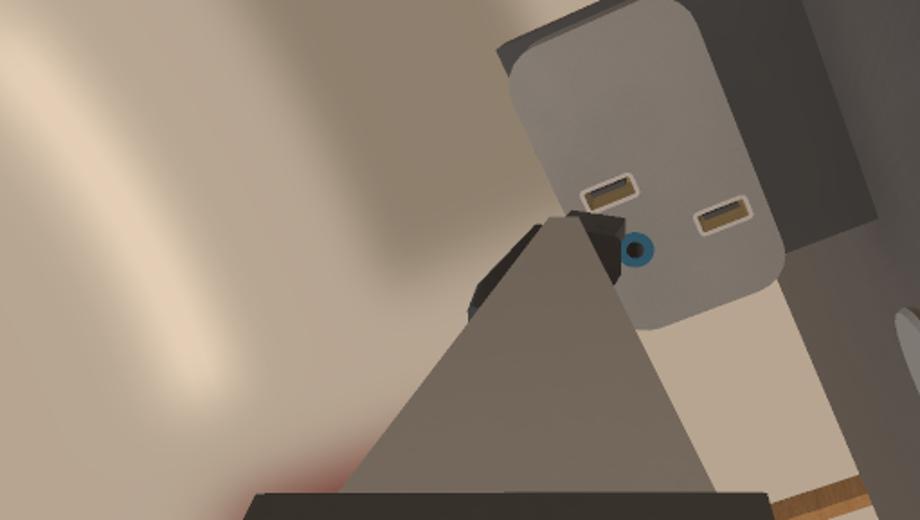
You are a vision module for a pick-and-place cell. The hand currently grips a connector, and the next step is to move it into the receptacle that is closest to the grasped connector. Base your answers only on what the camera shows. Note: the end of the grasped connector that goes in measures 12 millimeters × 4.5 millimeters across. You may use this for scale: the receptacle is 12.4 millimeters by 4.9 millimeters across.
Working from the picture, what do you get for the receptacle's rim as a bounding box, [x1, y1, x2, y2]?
[583, 175, 636, 211]
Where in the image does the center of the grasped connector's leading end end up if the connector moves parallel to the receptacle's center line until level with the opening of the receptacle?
(601, 174)
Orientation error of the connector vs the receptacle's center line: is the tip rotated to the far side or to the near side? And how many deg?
Near side, 7°
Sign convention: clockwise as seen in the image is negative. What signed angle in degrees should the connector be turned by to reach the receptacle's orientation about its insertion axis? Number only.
24
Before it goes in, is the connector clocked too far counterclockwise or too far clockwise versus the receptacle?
clockwise
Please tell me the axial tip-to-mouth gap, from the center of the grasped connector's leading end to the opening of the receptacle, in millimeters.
34.6 mm
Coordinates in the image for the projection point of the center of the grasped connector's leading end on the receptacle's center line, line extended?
(608, 245)
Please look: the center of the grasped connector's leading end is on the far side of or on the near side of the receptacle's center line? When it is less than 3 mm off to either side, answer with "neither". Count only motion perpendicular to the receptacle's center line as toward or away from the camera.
Near side
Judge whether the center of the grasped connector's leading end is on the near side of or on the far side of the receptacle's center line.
Near side
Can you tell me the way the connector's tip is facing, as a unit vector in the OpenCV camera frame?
[0.34, -0.36, 0.87]
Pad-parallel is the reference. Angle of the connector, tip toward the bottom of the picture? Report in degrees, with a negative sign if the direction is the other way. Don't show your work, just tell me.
1
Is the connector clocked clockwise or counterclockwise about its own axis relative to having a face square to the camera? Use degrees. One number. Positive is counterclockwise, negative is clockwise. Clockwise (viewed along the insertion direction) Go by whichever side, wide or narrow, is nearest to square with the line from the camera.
34
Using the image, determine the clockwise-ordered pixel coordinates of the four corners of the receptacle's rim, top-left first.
(583, 194), (628, 175), (636, 193), (591, 211)
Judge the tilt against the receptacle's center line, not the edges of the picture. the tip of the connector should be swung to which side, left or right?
left
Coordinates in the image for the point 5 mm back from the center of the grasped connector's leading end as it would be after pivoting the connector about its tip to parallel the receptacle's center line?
(597, 231)
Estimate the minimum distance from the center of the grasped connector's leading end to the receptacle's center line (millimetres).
5.3 mm
